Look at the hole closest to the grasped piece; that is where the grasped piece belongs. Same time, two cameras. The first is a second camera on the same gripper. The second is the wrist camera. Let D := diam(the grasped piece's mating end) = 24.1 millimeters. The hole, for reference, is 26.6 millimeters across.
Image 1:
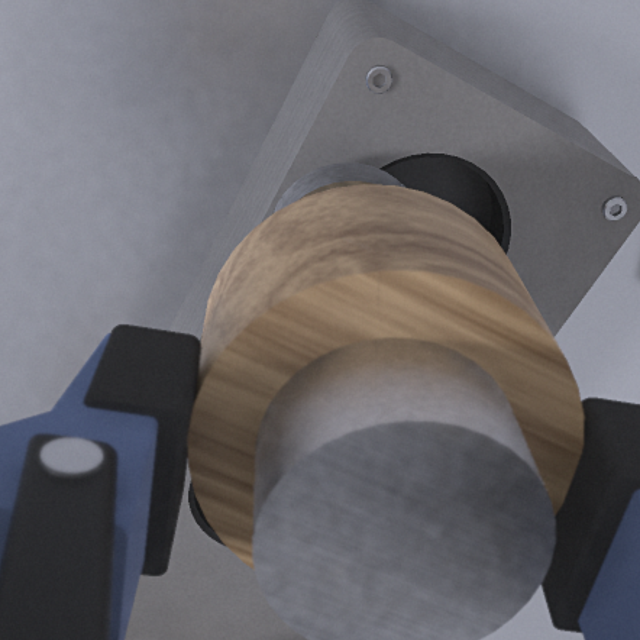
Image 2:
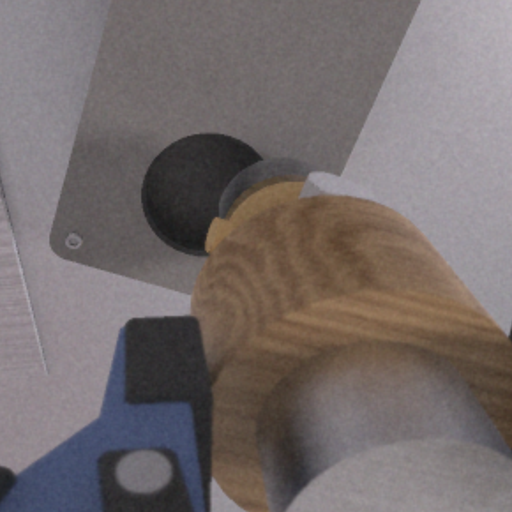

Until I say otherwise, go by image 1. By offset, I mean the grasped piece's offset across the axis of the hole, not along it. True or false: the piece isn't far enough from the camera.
True
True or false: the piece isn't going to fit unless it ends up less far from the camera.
False
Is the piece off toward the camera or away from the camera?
toward the camera
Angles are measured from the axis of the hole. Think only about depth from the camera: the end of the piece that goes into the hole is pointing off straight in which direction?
Away from the camera
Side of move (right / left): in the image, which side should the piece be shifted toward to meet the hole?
Right
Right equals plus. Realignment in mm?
12 mm
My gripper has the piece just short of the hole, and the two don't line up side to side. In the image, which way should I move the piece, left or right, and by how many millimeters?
Right, 12 mm
